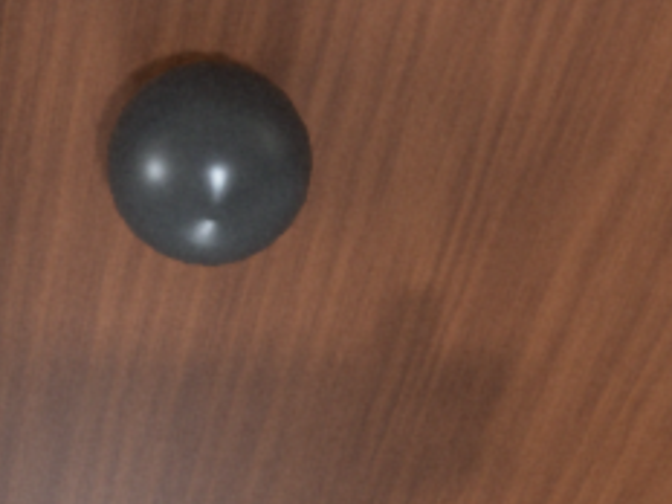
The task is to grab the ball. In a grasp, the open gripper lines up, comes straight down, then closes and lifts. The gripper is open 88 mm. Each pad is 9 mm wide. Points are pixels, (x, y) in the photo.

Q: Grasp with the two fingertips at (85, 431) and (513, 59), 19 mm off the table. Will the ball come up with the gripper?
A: No.
